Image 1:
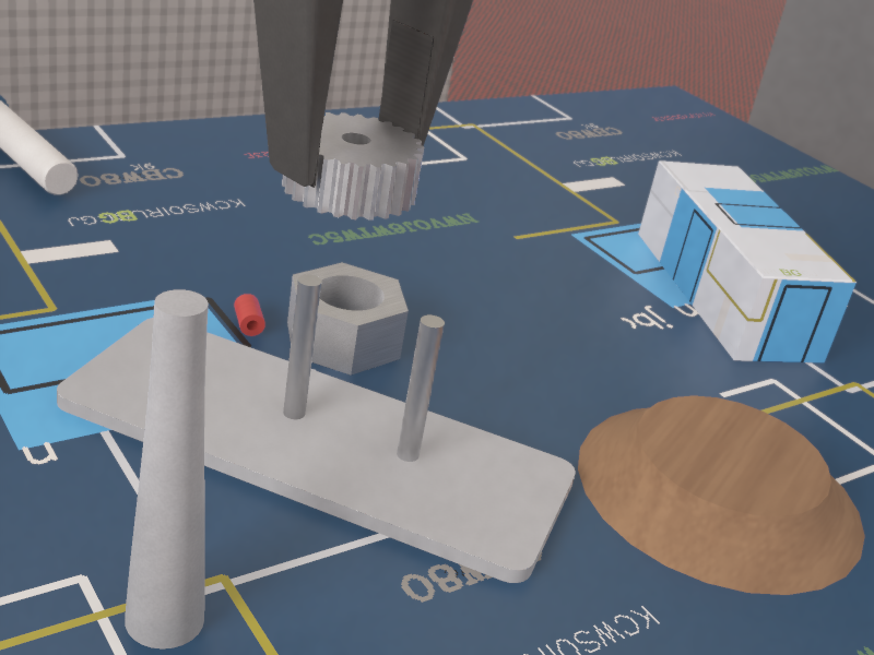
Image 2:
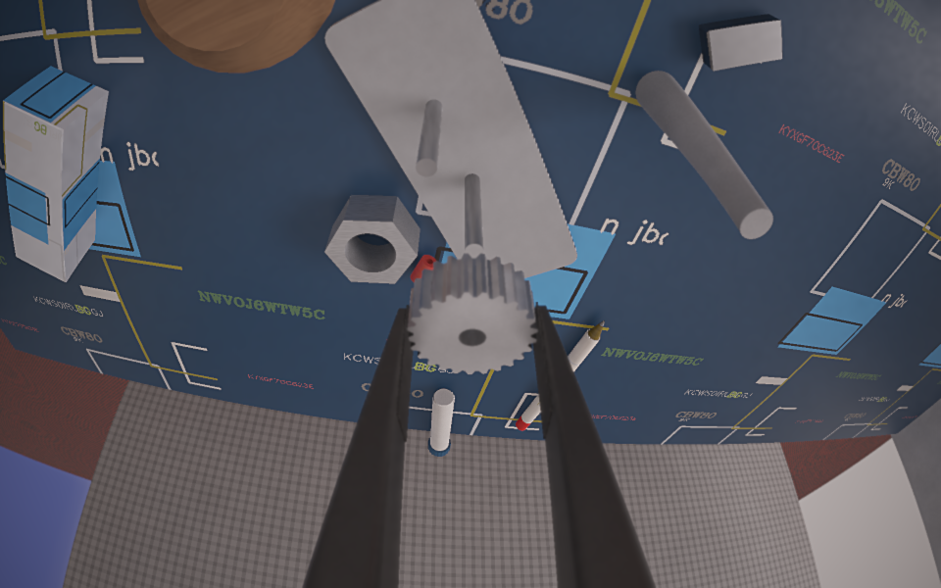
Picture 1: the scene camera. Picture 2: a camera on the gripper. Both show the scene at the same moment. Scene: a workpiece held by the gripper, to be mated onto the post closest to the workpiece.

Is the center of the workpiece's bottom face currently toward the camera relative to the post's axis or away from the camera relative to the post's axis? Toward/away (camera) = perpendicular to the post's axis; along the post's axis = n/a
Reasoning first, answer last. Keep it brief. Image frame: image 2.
Image 2: leading end at [471, 298], post at [474, 251]
Image 1: leading end at [349, 189], post at [309, 280]
Let g be the gap along the axis, d the offset away from image 2's camera, and s the offset to the right in image 2
s ≈ -1.2 mm
In image 2 it looks 14.5 mm out along the axis: 0.66 g + 0.75 d = 14.5
In image 1 it looks 7.8 mm across the axis (right is positive): -0.7 d - 0.71 s = 7.8
Solving: g = 33.2 mm, d = -9.9 mm
Answer: toward

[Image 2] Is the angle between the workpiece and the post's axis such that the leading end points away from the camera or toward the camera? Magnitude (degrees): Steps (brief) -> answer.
Leading end at [471, 298]
10 mm back along its center line: [472, 323]
If it were straight, that would be at [472, 323]
The difference has a component of 0.0 px toward the camera
At about 2.21 px/mm, that's 0.0 / 2.21 = 0.0 mm
Its rear end leans asin(0.0 / 10) = 0° that way
Answer: 0°

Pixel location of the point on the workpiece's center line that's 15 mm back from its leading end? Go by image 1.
[355, 139]

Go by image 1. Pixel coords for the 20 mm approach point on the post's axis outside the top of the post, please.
[317, 219]

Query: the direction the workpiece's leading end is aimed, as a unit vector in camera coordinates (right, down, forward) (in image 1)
[-0.16, 0.85, 0.50]

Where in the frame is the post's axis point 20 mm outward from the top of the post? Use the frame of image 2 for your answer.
[475, 290]

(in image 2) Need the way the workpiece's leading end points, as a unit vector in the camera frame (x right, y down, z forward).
[-0.01, -0.72, 0.69]

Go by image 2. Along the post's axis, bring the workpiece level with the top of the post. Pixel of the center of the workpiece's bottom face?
[470, 230]

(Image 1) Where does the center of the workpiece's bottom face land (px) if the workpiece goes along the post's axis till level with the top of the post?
[335, 293]

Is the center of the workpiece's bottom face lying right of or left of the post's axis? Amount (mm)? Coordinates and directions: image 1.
right, 7.9 mm

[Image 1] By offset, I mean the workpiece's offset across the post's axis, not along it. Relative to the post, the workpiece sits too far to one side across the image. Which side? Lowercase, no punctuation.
right

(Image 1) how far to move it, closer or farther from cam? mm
farther, 6.1 mm

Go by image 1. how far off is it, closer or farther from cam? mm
closer, 6.1 mm
